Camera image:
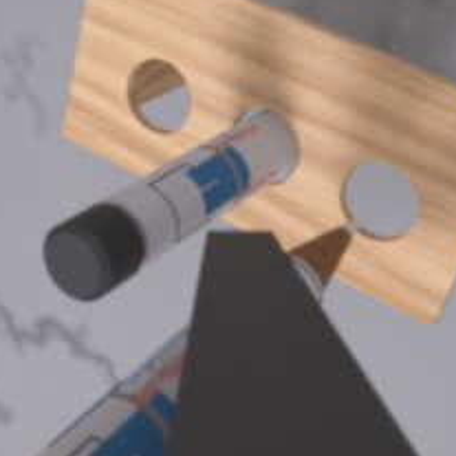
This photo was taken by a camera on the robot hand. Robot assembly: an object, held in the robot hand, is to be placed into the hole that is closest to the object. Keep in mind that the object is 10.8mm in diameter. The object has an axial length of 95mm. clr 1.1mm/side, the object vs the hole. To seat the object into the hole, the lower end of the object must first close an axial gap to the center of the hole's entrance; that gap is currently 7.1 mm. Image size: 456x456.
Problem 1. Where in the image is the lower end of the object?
[357, 221]
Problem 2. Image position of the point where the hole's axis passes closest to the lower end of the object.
[360, 218]
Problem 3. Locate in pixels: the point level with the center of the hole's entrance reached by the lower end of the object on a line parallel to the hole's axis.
[375, 205]
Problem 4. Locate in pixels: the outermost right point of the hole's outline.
[418, 211]
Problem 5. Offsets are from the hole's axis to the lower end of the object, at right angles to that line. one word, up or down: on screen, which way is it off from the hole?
down
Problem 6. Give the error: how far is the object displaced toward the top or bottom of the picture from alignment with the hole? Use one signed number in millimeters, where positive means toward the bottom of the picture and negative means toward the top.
+0.6 mm
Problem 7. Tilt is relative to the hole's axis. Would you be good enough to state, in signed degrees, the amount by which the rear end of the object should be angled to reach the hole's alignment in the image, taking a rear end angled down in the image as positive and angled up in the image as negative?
-3°
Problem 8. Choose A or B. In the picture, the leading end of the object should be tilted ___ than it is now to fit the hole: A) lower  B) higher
A
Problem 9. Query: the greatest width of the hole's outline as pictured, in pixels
84 px
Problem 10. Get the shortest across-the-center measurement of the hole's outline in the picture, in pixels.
74 px
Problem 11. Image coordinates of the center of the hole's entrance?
[378, 202]
